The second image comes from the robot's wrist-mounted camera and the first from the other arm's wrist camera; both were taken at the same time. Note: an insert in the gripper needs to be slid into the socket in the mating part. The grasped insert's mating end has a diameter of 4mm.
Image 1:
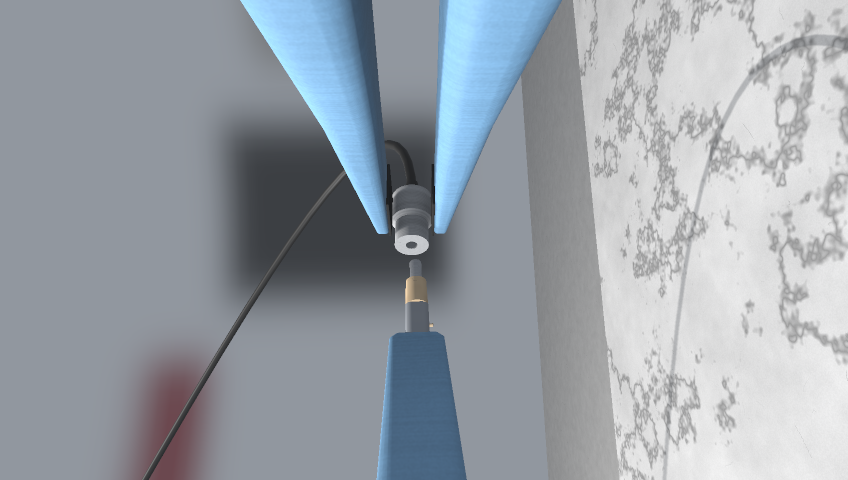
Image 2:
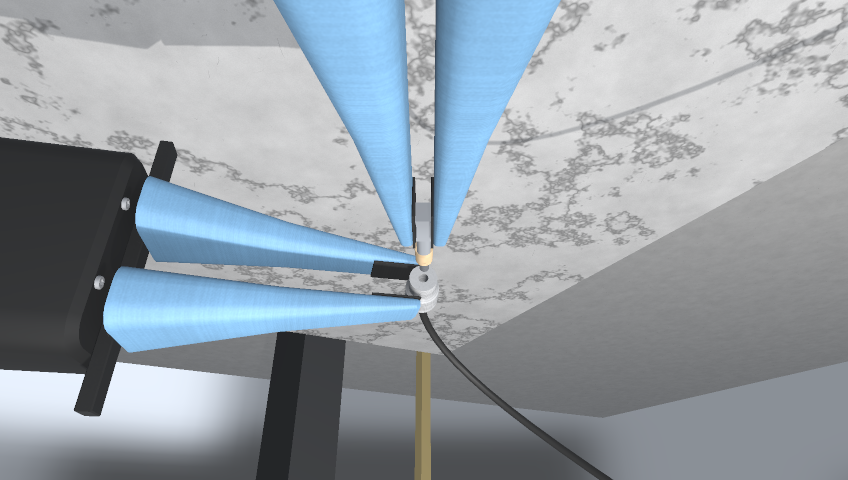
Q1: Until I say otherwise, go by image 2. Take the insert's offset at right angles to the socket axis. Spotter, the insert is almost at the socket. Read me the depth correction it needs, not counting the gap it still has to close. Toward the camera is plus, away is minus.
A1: +1.3 mm

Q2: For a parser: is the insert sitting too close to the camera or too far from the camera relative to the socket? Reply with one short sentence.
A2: It is too far from the camera.

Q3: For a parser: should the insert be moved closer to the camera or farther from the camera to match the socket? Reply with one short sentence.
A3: It should be moved closer to the camera.

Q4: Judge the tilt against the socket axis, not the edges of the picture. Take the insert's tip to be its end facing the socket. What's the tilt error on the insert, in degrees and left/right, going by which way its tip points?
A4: 3° right

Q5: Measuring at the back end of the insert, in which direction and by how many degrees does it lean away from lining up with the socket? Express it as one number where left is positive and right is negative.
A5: +3°
